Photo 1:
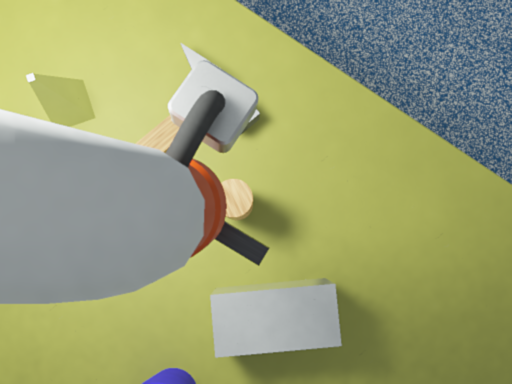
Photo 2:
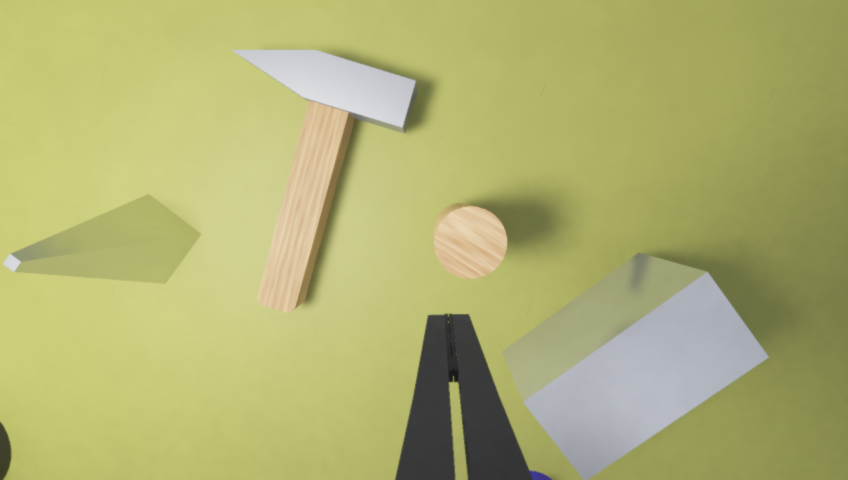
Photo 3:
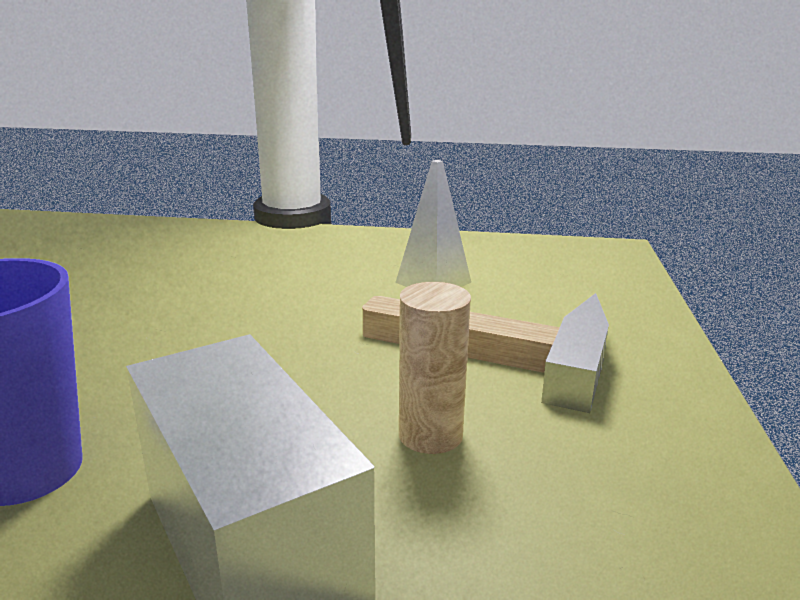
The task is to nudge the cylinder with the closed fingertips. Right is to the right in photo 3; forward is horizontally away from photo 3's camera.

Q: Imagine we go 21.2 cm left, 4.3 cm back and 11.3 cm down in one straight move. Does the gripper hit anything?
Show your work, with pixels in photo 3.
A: Path of the gripper's tip: [407, 142] to [9, 367]
Height above the table: 17.3 cm to 6.1 cm
After 19.2 cm, a finger hits the cup at [64, 281].
Answer: Yes.
